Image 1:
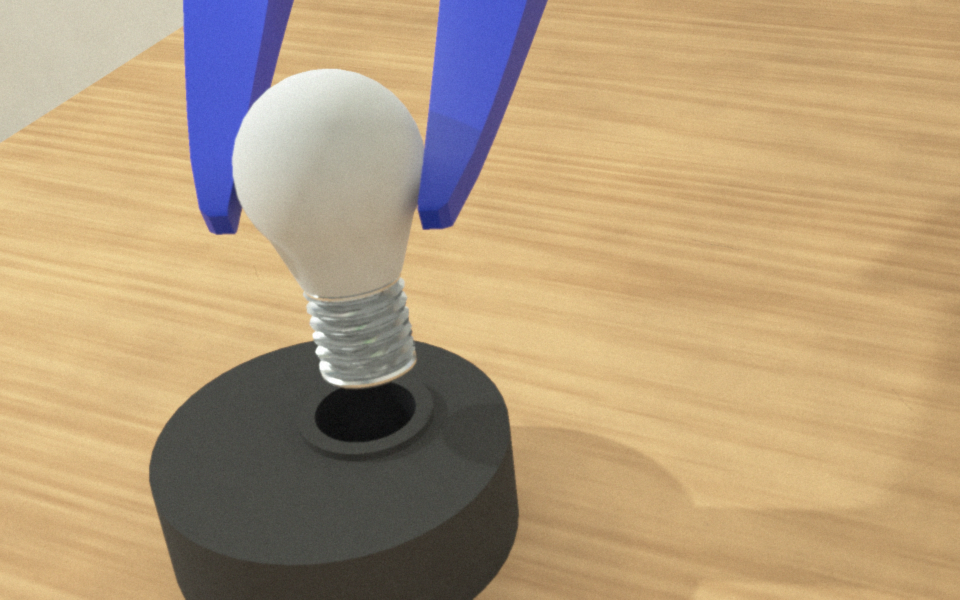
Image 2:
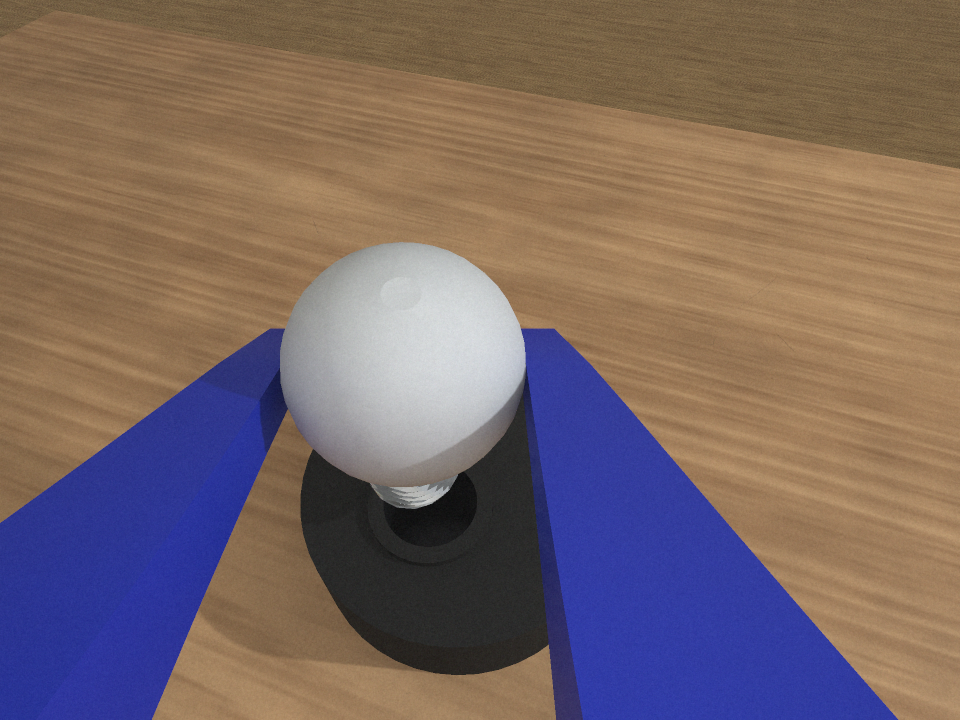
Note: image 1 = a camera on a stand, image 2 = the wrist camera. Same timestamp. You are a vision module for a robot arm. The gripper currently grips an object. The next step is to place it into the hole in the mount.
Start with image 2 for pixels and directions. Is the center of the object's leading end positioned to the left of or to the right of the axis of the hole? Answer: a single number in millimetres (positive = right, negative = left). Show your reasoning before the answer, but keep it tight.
Leading end at (412, 464), hole at (430, 501)
Gap along the axis ≈ 16.4 mm
Pushed straight in, it lands at (417, 491)
Its miss has a component of 11.5 px left
Scale that way ≈ 3.43 px/mm
Offset = 11.5 / 3.43 = 3.4 mm
Answer: -3.4

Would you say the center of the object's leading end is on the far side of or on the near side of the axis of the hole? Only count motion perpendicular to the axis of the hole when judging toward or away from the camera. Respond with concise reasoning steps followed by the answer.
Image 2: leading end at (412, 464), hole at (430, 501)
Image 1: leading end at (369, 367), hole at (365, 410)
Let g be the gap along the axis, d the offset away from image 2's camera, and s the offset to the right in image 2
s ≈ -3.4 mm
In image 2 it looks 10.7 mm out along the axis: 0.45 g + 0.89 d + 0.02 s = 10.7
In image 1 it looks 10.8 mm out along the axis: 0.8 g - 0.59 d + 0.05 s = 10.8
Solving: g = 16.5 mm, d = 3.8 mm
Answer: Far side

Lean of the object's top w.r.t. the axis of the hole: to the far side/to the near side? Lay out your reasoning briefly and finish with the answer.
If it were straight, the object would be seen about 30° from end-on
It's seen about 20° from end-on
Its top leans 30 - 20 = 10° to the near side, so its leading end points to the far side
Answer: Near side
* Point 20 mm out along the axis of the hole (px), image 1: (354, 349)
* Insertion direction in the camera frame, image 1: [0.09, 0.84, 0.54]
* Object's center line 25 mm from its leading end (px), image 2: (410, 427)
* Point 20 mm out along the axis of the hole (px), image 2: (425, 467)
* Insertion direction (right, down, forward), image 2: [0.00, 0.63, 0.77]
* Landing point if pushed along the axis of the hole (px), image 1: (378, 417)

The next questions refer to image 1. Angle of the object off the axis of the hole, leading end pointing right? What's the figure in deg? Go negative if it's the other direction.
2

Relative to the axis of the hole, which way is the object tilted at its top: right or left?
Left
